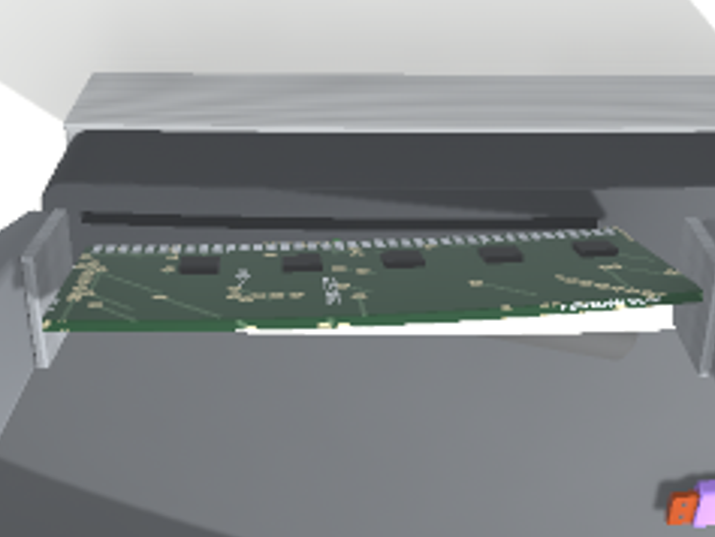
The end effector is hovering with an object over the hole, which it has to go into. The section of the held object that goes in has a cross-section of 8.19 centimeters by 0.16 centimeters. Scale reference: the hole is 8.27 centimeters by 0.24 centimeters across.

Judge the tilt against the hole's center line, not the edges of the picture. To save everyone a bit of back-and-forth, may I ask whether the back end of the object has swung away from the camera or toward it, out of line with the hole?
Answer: Toward

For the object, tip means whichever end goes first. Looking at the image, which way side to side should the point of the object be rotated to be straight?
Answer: Right

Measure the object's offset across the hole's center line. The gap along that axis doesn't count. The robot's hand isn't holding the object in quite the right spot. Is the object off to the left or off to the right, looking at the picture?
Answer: It's off to the right.
